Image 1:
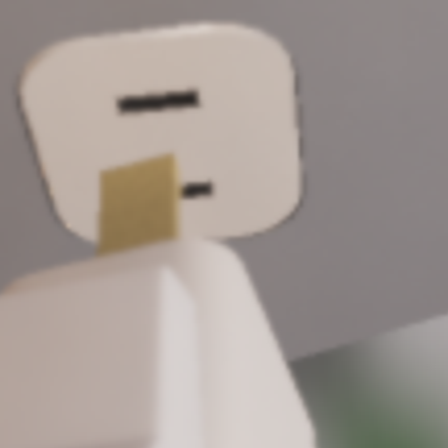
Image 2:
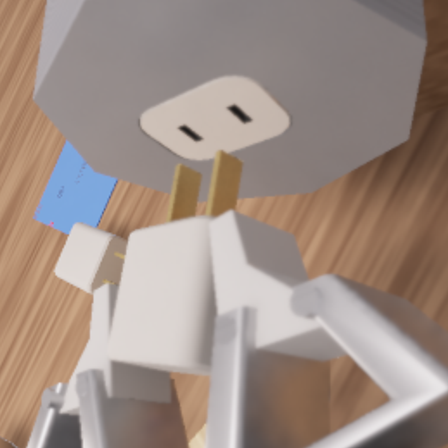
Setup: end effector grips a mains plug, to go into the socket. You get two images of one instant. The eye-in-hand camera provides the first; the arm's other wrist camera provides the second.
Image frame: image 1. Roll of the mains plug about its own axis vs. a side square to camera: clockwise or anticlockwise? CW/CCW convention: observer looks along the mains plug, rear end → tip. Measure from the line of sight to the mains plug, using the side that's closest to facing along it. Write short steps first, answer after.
Across its tip, its midline runs from (130, 226) to (200, 209)
Square to the camera, that would run from (127, 217) to (201, 217)
So it's rolled about 19° anticlockwise
=> Anticlockwise

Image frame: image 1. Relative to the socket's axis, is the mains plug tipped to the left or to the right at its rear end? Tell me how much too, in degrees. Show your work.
Tip at (164, 217)
10 mm back along its center line: (164, 304)
If it were straight, that would be at (167, 316)
The difference has a component of 2.6 px to the left
At about 12.44 px/mm, that's 2.6 / 12.44 = 0.2 mm
Its rear end leans asin(0.2 / 10) = 1° that way, so its tip points to the right
=> 1° left

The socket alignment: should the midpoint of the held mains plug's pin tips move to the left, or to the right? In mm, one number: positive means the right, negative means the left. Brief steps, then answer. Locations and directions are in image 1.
Tip at (164, 217), socket at (167, 149)
Gap along the axis ≈ 8.6 mm
Pushed straight in, it lands at (162, 140)
Its miss has a component of 4.2 px to the left
Scale that way ≈ 11.23 px/mm
Offset = 4.2 / 11.23 = 0.4 mm
=> 0.4

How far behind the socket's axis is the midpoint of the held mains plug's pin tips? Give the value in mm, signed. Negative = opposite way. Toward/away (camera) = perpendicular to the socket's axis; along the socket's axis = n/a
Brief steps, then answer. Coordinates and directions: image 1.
Image 1: tip at (164, 217), socket at (167, 149)
Image 2: tip at (208, 162), socket at (214, 124)
Let g be the gap along the axis, d the offset away from image 1's camera, and s the offset to the right in image 1
s ≈ -0.4 mm
In image 1 it looks 5.8 mm out along the axis: 0.77 g + 0.64 d = 5.8
In image 2 it looks 7.7 mm out along the axis: 0.83 g - 0.28 d - 0.48 s = 7.7
Solving: g = 8.6 mm, d = -1.3 mm
=> -1.3

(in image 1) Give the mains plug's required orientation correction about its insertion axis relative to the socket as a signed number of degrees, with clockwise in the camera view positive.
12°

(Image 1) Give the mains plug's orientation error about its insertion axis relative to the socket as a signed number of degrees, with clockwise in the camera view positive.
-12°

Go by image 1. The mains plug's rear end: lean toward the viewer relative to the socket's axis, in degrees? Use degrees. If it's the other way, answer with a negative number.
9
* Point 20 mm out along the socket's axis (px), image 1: (173, 340)
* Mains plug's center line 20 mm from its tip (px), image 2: (193, 252)
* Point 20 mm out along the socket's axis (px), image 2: (212, 209)
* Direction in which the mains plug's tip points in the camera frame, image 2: [0.17, -0.97, 0.19]
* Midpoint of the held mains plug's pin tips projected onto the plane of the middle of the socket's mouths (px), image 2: (210, 126)

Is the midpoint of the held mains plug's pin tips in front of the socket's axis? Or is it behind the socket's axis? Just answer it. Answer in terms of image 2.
Behind

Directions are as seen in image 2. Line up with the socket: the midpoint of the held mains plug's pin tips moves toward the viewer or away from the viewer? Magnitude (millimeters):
1.0 mm toward

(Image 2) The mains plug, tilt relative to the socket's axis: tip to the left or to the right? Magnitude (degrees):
7° right

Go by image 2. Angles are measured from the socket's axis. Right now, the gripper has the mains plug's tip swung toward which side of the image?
Right
